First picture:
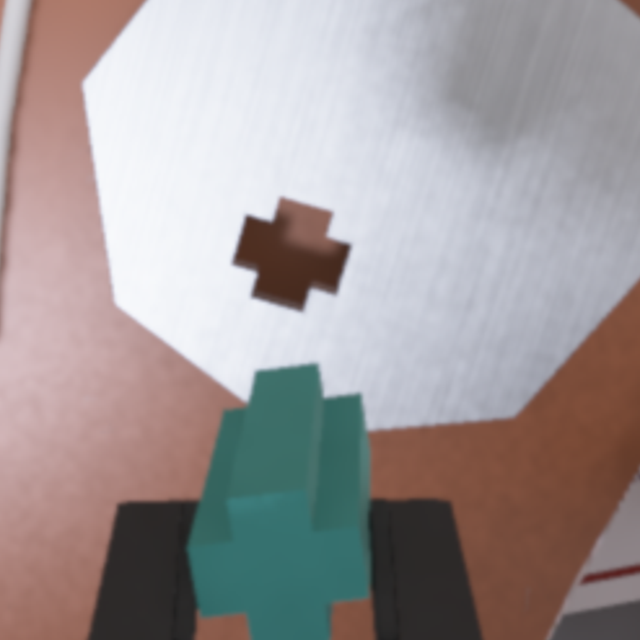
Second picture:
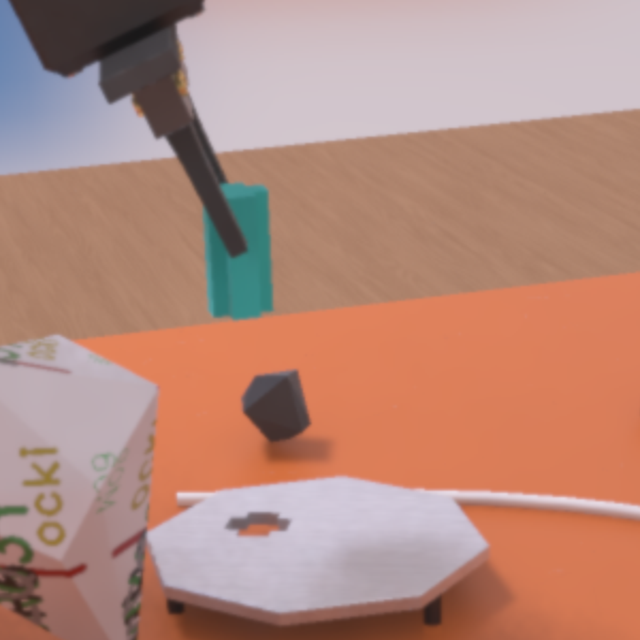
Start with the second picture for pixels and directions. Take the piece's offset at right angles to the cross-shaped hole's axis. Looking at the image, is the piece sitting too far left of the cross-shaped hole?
Yes
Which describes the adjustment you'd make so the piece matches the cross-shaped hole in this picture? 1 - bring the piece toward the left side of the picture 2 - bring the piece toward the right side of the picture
2
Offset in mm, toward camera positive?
5 mm
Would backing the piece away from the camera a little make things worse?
No
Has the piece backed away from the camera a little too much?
No
